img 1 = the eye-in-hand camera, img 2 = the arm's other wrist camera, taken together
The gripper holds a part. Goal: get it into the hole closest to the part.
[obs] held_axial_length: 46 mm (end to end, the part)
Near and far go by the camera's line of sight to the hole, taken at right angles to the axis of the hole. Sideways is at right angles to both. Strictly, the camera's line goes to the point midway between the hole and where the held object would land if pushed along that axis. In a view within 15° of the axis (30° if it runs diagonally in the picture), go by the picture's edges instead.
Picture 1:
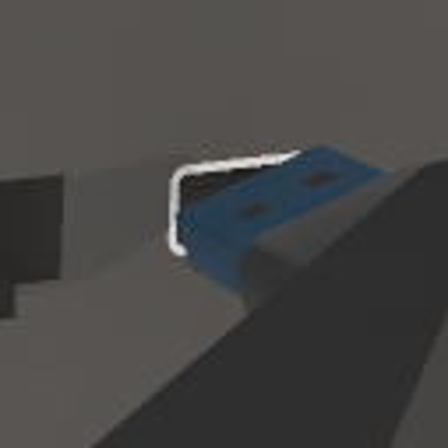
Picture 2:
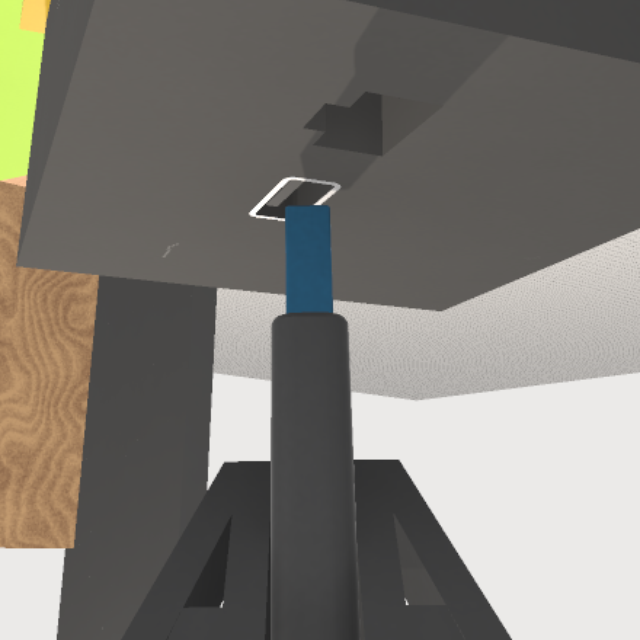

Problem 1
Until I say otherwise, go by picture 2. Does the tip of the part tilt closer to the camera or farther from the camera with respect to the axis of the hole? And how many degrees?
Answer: Farther, 8.1°

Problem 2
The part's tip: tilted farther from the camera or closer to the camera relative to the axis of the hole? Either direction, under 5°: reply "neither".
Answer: Farther

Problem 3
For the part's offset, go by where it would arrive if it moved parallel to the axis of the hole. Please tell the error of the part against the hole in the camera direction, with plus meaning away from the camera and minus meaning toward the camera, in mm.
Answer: -2.0 mm

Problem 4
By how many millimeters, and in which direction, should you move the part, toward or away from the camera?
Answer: 2.0 mm away from the camera

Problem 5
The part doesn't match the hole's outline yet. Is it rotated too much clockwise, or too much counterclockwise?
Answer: It's rotated too much counterclockwise.

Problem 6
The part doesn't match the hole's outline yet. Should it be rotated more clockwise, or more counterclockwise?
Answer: It should be rotated more clockwise.

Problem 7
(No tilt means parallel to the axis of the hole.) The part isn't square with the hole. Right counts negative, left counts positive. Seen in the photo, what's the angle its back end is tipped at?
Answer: -1.8°
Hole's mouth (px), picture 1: (251, 201)
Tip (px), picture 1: (256, 205)
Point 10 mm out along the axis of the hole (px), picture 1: (337, 231)
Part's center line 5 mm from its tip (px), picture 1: (290, 222)
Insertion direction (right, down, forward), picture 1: [-0.66, -0.10, 0.75]
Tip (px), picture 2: (307, 229)
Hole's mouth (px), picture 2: (293, 200)
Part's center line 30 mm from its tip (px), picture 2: (312, 526)
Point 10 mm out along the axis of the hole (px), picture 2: (291, 289)
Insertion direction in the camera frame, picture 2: [0.02, -0.94, 0.33]
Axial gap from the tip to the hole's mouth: 4.0 mm
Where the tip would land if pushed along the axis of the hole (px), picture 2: (307, 194)
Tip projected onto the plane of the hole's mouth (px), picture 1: (223, 193)
